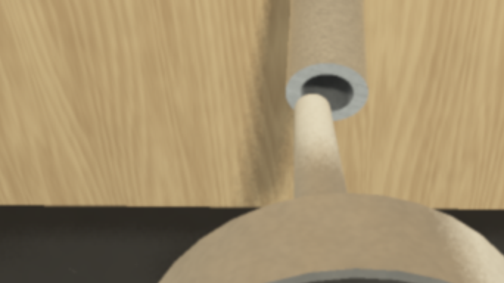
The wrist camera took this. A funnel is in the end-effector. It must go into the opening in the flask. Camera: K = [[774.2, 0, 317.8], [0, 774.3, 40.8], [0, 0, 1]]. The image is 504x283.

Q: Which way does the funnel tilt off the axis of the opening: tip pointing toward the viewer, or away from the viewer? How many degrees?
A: Away, 21°
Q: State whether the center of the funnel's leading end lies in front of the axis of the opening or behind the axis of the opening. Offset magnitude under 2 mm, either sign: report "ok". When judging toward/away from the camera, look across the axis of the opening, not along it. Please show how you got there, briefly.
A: Tip at (312, 110), opening at (326, 93)
Gap along the axis ≈ 9.2 mm
Pushed straight in, it lands at (313, 69)
Its miss has a component of 23.5 px toward the viewer
Scale that way ≈ 4.25 px/mm
Offset = 23.5 / 4.25 = 5.5 mm
=> In front
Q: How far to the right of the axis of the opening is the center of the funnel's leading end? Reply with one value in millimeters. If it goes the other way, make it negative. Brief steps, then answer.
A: Tip at (312, 110), opening at (326, 93)
Gap along the axis ≈ 9.2 mm
Pushed straight in, it lands at (313, 69)
Its miss has a component of 14.2 px to the left
Scale that way ≈ 5.96 px/mm
Offset = 14.2 / 5.96 = 2.4 mm
=> -2.4
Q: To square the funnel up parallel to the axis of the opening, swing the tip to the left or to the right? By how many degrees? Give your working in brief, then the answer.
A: Tip at (312, 110)
30 mm back along its center line: (323, 220)
If it were straight, that would be at (308, 282)
The difference has a component of 14.0 px to the right
At about 8.06 px/mm, that's 14.0 / 8.06 = 1.7 mm
Its tail end leans asin(1.7 / 30) = 3° that way, so its tip points to the left
=> Right, 3°
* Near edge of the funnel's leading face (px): (311, 94)
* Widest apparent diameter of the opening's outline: 54 px
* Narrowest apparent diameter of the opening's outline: 38 px
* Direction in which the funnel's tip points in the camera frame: [-0.05, -0.36, 0.93]
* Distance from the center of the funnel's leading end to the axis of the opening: 6.0 mm
